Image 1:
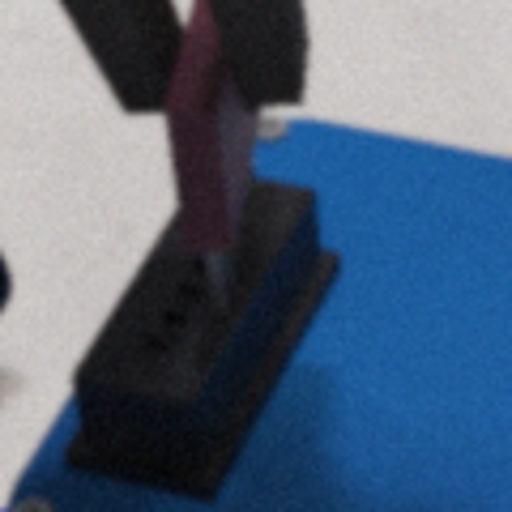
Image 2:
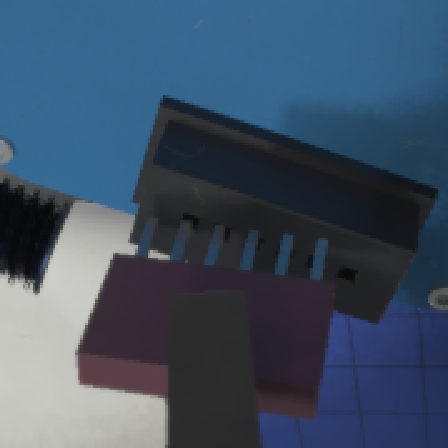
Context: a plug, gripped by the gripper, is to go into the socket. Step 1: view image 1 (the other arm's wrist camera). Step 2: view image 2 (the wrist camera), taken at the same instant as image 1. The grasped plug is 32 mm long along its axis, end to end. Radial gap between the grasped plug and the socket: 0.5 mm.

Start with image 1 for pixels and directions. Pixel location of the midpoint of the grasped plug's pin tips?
(235, 239)

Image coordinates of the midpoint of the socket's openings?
(196, 276)

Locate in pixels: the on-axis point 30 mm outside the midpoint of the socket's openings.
(170, 83)

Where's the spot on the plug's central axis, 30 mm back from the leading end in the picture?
(212, 43)

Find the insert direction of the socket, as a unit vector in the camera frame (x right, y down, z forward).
[0.04, 0.64, 0.77]

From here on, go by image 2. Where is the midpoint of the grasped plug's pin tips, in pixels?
(237, 231)

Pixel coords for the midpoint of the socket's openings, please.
(269, 249)

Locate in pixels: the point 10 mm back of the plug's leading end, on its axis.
(225, 275)

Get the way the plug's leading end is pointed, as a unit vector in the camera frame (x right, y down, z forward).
[0.19, -0.69, 0.70]

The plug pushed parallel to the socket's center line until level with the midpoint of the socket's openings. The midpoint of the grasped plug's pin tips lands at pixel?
(240, 221)

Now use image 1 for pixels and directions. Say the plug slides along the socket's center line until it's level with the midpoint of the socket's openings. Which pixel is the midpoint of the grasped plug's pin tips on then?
(237, 253)

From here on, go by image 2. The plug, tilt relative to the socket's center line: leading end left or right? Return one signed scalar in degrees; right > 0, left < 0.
0.0

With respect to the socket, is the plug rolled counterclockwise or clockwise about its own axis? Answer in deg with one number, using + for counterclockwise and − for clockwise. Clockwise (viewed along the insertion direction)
14.3

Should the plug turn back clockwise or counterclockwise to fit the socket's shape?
clockwise

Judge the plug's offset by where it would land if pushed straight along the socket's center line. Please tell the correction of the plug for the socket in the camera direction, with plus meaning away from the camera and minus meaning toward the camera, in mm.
+3.8 mm

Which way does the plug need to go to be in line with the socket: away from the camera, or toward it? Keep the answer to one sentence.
It needs to go away from the camera.

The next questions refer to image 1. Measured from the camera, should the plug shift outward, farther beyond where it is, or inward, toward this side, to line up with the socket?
Inward
